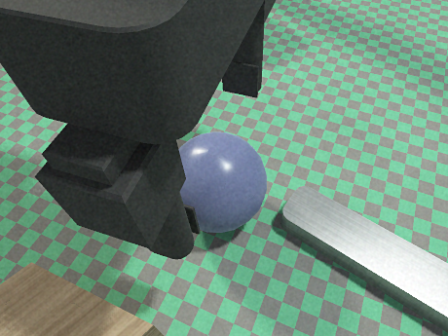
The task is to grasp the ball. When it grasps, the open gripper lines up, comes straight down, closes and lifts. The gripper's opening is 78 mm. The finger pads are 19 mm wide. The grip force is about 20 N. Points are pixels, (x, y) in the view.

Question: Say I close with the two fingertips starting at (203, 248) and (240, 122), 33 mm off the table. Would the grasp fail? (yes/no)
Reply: no
